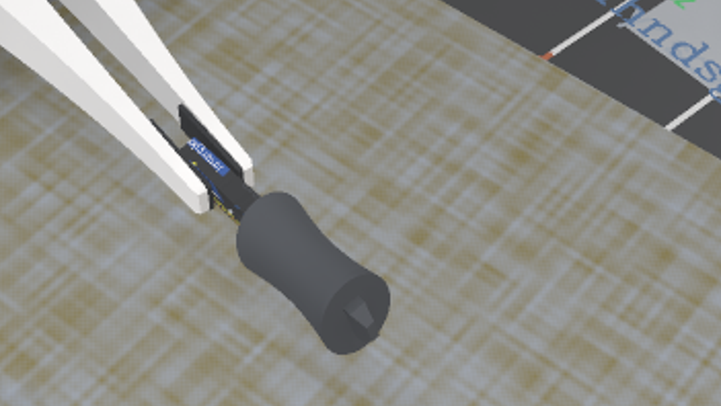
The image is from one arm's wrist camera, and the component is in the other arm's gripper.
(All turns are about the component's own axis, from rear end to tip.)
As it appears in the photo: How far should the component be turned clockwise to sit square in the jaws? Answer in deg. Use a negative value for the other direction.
+15
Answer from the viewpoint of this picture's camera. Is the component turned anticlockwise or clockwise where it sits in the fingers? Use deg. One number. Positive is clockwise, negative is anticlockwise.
-15
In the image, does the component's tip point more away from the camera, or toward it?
toward
